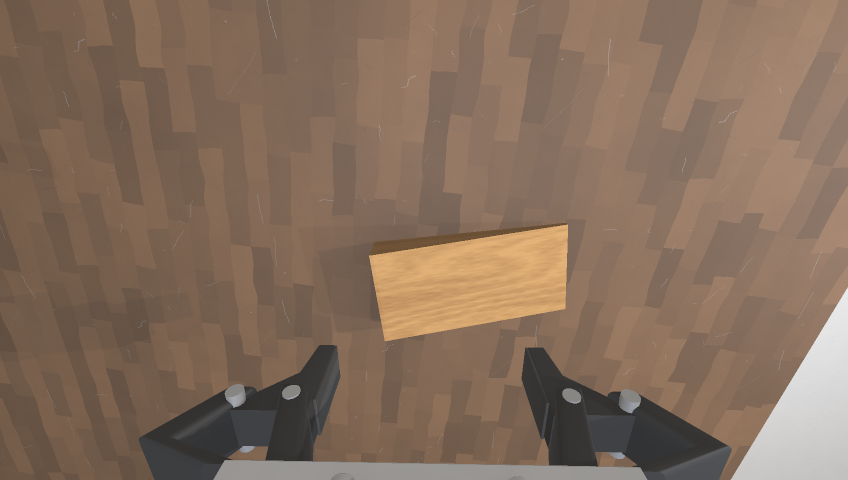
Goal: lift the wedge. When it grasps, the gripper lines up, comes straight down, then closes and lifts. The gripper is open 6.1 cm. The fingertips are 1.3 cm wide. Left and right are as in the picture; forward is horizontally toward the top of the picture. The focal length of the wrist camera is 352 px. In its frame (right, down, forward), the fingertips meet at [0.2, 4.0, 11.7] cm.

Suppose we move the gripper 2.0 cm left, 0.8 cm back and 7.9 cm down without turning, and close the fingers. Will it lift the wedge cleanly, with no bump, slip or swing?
No

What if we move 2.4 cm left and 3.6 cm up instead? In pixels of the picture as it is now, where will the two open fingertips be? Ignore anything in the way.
[203, 461] and [459, 466]

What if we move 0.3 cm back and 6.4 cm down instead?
[370, 280] and [491, 280]
